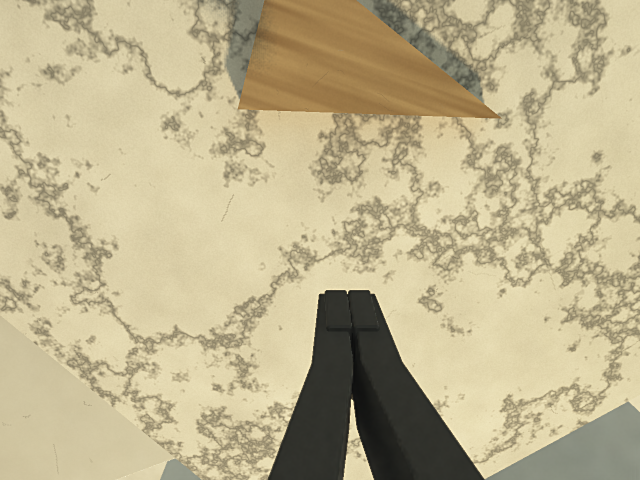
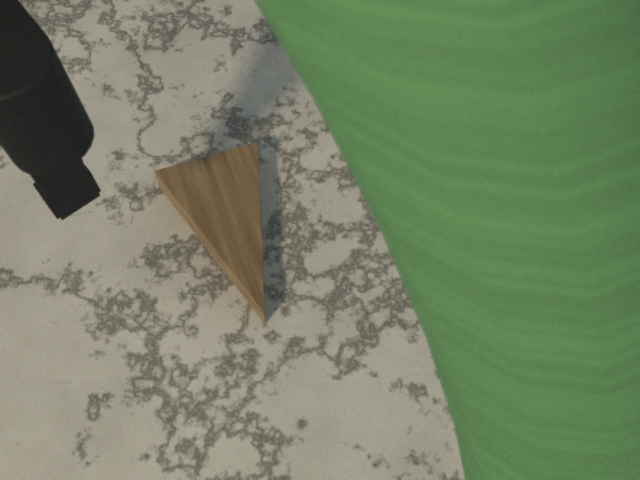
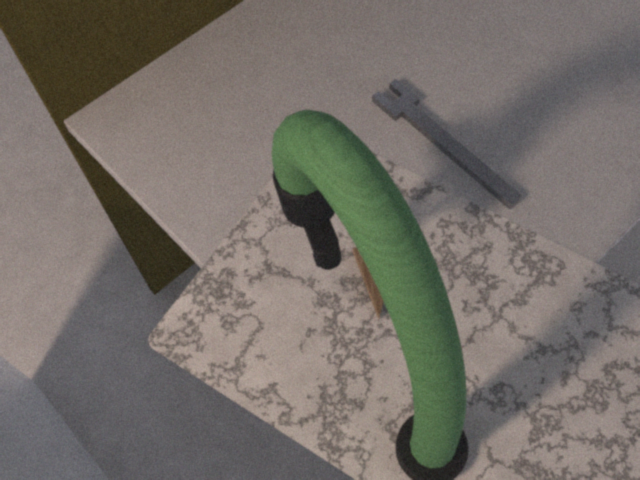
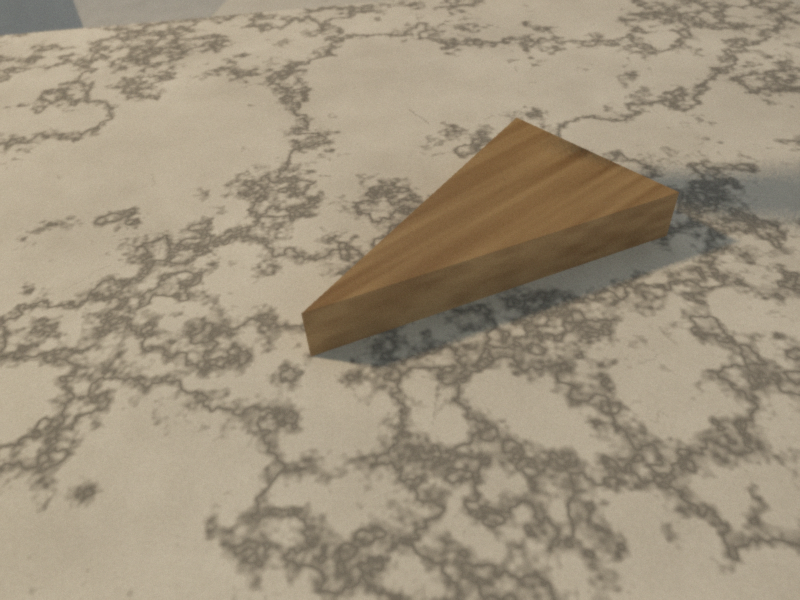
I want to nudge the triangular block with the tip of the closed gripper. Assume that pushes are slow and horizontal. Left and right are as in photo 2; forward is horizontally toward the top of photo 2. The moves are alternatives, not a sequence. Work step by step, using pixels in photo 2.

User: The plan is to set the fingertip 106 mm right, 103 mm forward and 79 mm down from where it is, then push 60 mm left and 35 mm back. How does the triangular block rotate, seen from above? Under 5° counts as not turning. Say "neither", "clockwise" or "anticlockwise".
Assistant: Center of mass: (225, 211)
Path: (303, 127) to (200, 175)
Looking along the push, its line passes 28 mm right of the center of mass.
Pushing on the right turns it counterclockwise.
Answer: anticlockwise

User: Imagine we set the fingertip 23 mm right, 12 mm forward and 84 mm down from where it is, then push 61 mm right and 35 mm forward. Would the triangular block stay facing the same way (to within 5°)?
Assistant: Center of mass: (225, 211)
Path: (152, 261) to (263, 209)
Looking along the push, its line passes 8 mm right of the center of mass.
Pushing on the right turns it counterclockwise.
Answer: No
